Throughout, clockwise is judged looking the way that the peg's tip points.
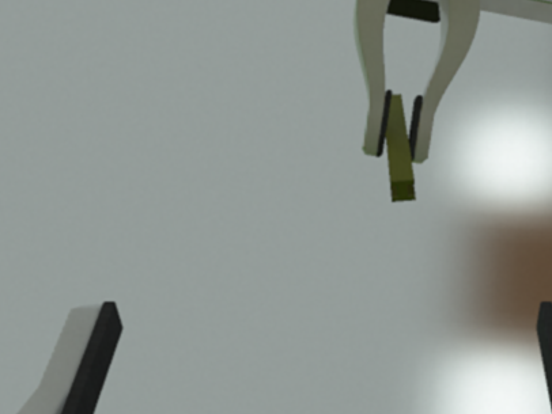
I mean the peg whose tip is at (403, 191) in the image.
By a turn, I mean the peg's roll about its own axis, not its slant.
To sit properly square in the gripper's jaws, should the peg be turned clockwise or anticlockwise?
anticlockwise
